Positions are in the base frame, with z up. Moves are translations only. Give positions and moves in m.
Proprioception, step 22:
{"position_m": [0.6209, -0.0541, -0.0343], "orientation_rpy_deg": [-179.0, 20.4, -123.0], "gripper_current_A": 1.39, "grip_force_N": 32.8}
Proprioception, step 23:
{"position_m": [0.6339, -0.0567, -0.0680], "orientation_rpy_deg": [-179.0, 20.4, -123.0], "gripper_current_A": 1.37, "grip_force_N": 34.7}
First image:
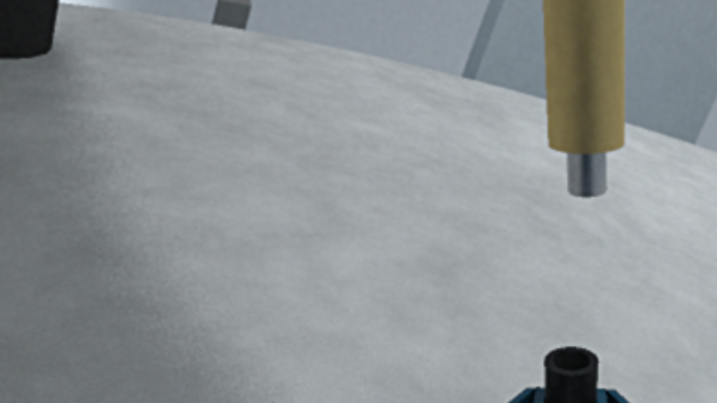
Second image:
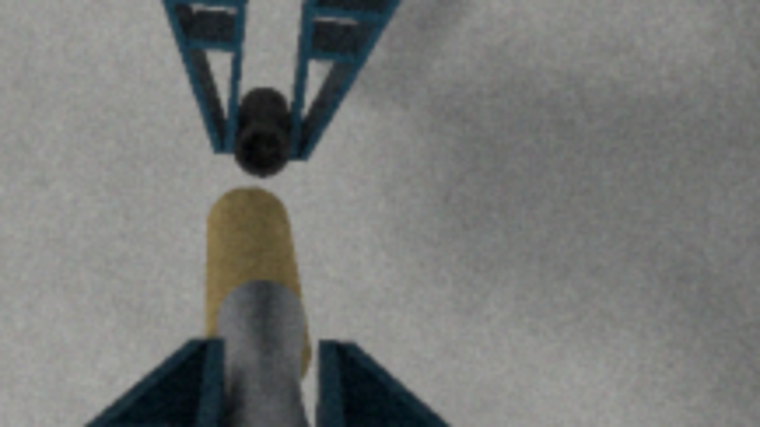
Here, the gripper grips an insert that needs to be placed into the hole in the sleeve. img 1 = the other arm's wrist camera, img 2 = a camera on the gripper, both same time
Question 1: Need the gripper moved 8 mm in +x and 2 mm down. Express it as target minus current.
[0.0080, 0.0000, -0.0020]
